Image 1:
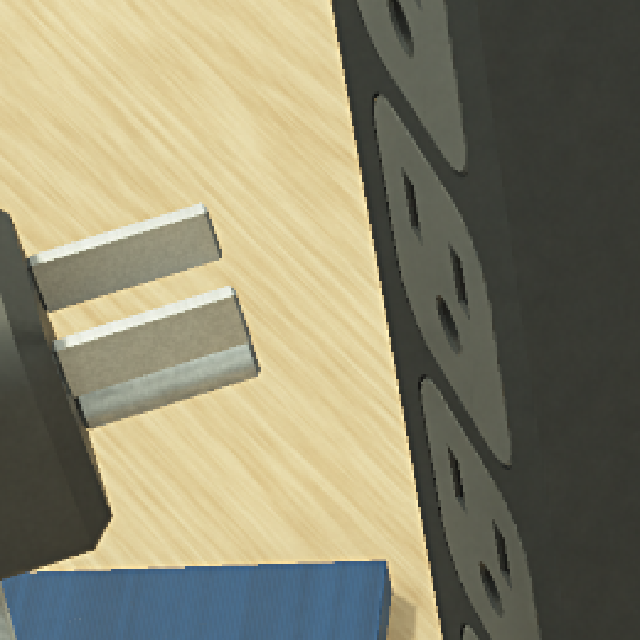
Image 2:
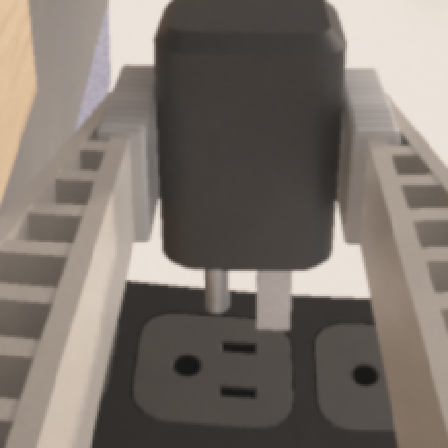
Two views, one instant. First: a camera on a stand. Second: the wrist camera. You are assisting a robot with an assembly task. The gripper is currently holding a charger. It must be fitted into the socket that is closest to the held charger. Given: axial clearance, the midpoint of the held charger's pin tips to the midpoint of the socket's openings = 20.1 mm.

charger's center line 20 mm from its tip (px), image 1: [37, 373]
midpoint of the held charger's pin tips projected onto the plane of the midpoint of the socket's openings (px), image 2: [238, 368]
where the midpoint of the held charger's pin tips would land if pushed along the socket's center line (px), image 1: [435, 243]
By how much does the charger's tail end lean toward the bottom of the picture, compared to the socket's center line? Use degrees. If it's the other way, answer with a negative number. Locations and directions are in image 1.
-1.3
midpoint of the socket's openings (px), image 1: [441, 282]
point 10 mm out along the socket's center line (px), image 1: [346, 314]
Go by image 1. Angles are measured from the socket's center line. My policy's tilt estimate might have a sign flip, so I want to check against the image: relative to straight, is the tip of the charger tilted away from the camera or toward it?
The tip is tilted toward the camera.
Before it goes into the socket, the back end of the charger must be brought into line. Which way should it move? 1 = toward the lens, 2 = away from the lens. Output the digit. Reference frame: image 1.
1
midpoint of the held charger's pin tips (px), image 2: [246, 307]
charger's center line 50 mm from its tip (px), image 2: [249, 79]
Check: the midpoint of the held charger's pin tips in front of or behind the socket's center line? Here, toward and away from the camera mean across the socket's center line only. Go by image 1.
in front
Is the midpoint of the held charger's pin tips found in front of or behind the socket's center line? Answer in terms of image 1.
in front
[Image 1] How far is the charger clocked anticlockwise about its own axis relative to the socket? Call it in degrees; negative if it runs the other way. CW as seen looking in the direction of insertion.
0.0
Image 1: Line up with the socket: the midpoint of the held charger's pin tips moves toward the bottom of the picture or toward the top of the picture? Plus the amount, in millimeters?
down, 3.8 mm
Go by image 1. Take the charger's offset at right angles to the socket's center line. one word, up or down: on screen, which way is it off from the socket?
up
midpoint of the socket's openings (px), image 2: [214, 367]
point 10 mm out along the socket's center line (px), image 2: [217, 338]
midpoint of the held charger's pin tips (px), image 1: [241, 309]
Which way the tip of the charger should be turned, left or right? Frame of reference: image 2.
It should be turned to the left.
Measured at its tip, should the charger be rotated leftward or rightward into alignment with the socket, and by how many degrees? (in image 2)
Leftward, 5.1°
